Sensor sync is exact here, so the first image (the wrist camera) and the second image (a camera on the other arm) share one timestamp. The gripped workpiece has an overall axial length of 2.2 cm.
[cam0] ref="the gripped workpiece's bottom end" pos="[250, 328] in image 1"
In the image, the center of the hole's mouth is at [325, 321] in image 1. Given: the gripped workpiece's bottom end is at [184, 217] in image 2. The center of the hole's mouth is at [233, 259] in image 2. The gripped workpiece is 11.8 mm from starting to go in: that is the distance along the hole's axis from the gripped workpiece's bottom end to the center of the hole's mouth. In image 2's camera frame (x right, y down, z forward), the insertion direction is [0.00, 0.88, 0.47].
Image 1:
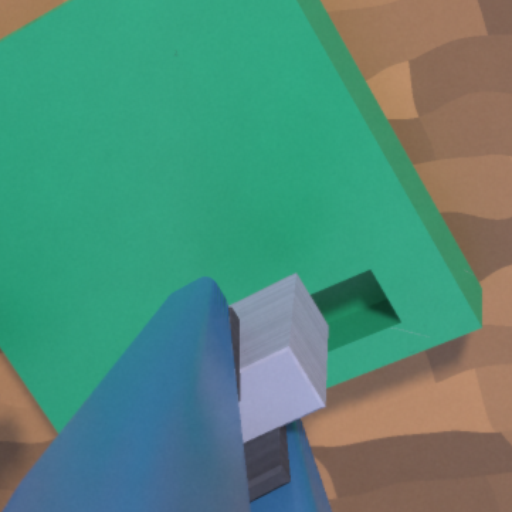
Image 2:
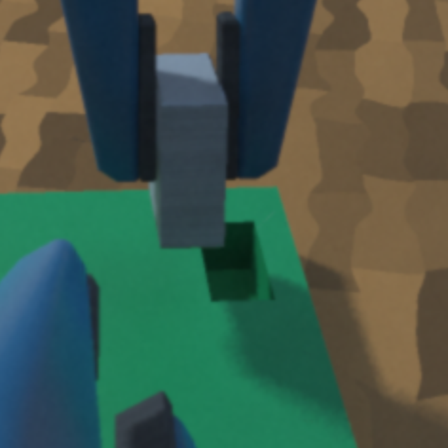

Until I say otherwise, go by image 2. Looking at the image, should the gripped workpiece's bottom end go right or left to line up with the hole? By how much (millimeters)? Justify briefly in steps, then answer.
Leading end at [184, 217], hole at [233, 259]
Gap along the axis ≈ 11.8 mm
Pushed straight in, it lands at [182, 282]
Its miss has a component of 50.3 px left
Scale that way ≈ 6.63 px/mm
Offset = 50.3 / 6.63 = 7.6 mm
Answer: Right, 7.6 mm
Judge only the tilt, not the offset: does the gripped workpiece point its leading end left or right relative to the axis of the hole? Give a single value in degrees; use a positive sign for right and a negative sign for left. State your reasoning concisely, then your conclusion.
Leading end at [184, 217]
20 mm back along its center line: [186, 88]
If it were straight, that would be at [189, 96]
The difference has a component of 3.7 px left
At about 7.23 px/mm, that's 3.7 / 7.23 = 0.5 mm
Its rear end leans asin(0.5 / 20) = 1° that way, so its leading end points right
Answer: 1
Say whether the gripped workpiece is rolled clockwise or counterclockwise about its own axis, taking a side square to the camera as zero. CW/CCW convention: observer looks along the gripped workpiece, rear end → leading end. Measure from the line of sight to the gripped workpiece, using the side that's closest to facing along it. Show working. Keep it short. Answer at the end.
Across its leading end, its midline runs from [154, 218] to [215, 216]
Square to the camera, that would run from [154, 216] to [215, 217]
So it's rolled about 6° counterclockwise
Answer: Counterclockwise
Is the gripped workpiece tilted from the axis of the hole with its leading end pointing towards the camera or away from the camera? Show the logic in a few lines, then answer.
If it were straight, the gripped workpiece would be seen about 56° from end-on
It's seen about 63° from end-on
Its rear end leans 63 - 56 = 7° away from the camera, so its leading end points towards the camera
Answer: Towards
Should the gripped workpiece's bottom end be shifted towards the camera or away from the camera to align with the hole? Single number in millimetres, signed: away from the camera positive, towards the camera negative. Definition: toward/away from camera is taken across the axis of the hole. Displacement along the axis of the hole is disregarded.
6.6
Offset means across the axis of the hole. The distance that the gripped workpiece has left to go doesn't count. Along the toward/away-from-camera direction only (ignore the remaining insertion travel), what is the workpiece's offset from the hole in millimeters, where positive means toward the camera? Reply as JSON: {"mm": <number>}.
{"mm": 6.6}
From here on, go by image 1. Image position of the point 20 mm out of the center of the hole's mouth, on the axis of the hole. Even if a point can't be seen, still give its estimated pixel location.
[305, 398]
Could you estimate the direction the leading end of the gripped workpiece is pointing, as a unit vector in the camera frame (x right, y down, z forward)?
[0.09, -0.28, 0.96]
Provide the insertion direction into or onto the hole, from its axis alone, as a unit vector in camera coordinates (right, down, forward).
[0.20, -0.34, 0.92]
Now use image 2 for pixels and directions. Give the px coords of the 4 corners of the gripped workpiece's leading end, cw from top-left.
[148, 189], [206, 187], [224, 248], [160, 250]
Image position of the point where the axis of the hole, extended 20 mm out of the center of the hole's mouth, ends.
[240, 148]
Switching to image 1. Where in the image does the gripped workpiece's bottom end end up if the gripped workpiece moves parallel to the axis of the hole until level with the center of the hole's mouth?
[265, 287]
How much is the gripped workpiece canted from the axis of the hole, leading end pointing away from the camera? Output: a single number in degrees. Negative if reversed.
6
